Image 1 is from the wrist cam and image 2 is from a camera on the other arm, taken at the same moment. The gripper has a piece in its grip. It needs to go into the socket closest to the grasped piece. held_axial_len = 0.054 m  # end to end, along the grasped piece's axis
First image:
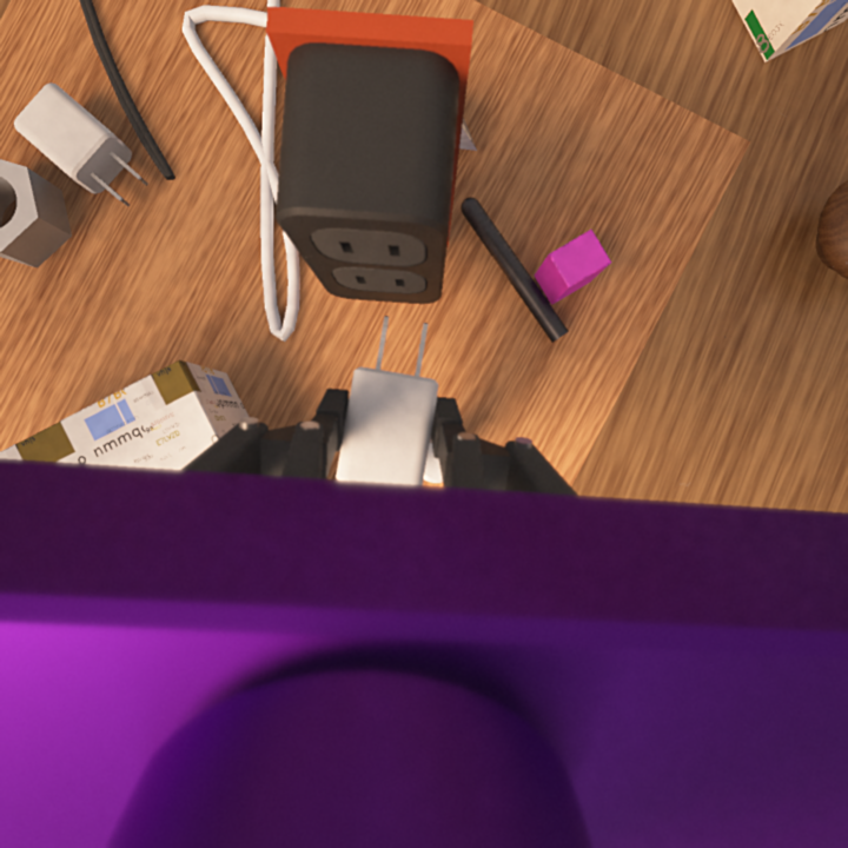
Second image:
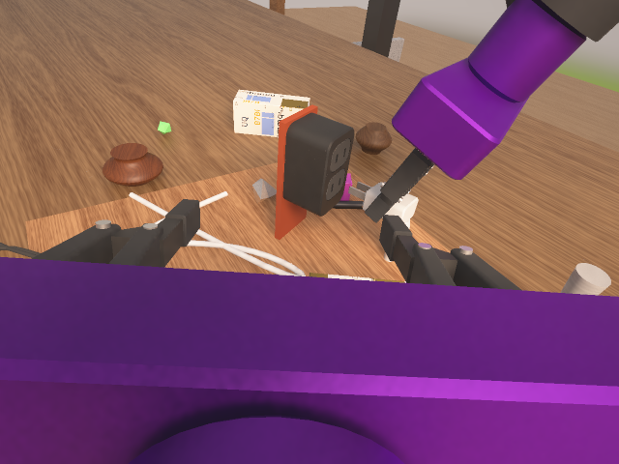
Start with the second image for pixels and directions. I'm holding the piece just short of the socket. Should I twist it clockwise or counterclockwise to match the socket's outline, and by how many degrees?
Counterclockwise, 4.4 degrees.

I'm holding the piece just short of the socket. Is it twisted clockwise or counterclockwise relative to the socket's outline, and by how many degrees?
Clockwise, 4.4 degrees.

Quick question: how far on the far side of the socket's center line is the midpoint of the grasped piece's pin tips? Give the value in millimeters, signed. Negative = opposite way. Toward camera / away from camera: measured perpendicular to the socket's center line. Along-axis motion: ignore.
8.3

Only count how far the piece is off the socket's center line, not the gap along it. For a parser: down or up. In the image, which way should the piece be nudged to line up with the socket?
down

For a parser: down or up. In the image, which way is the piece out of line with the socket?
up

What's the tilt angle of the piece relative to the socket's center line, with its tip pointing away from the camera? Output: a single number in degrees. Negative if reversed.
5.5

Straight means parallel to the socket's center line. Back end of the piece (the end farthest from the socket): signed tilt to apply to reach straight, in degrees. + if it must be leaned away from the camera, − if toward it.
5.5°
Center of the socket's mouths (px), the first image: (380, 281)
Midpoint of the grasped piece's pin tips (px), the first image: (406, 321)
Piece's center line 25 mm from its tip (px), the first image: (393, 396)
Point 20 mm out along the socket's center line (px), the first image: (375, 343)
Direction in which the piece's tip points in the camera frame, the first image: [0.16, -0.99, 0.05]
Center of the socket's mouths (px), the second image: (336, 184)
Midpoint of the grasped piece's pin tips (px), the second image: (353, 186)
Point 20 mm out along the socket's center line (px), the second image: (356, 193)
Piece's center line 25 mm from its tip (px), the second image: (378, 198)
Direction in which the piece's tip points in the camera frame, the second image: [-0.79, -0.43, 0.44]
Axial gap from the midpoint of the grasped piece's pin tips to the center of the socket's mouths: 12.0 mm
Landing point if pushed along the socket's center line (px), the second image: (341, 181)
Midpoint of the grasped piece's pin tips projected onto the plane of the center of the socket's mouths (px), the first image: (408, 284)
